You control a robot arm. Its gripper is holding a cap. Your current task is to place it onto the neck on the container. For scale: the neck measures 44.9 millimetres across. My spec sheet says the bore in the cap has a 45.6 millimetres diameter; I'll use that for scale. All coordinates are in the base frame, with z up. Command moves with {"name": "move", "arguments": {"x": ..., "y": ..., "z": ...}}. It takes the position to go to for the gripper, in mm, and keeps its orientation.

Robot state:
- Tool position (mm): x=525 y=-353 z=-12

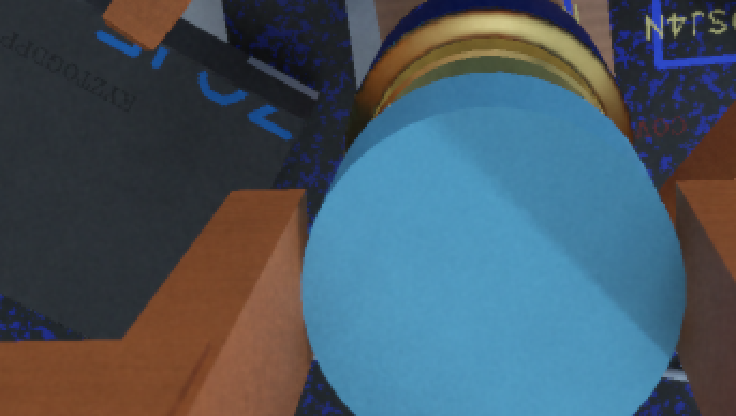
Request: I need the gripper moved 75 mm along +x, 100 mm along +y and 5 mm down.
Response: {"name": "move", "arguments": {"x": 600, "y": -253, "z": -17}}
